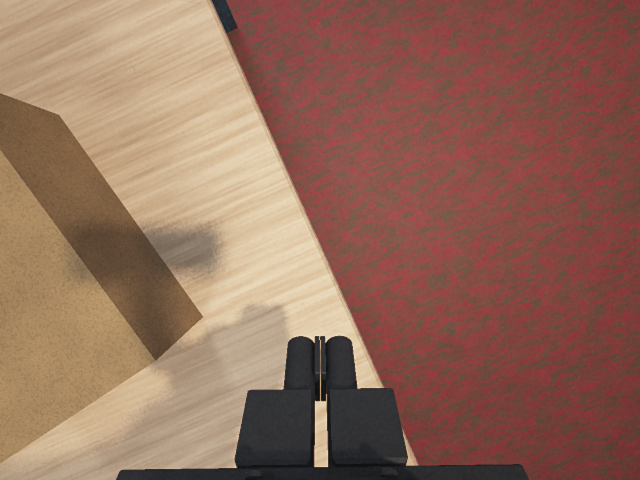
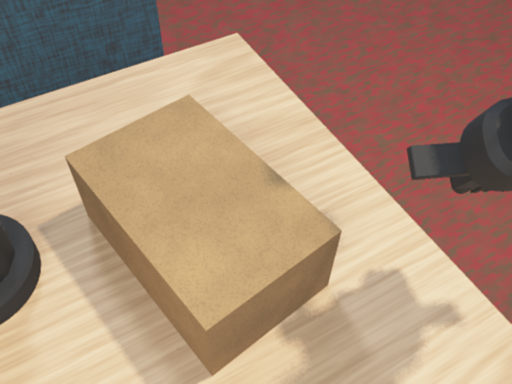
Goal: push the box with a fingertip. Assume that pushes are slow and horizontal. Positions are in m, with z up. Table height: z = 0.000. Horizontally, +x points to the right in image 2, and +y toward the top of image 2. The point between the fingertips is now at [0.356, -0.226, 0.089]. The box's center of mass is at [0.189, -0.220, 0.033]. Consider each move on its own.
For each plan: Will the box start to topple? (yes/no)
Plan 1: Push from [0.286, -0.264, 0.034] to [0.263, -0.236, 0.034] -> no
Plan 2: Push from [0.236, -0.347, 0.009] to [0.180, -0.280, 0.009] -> no
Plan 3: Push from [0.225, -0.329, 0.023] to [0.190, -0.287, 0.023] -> no
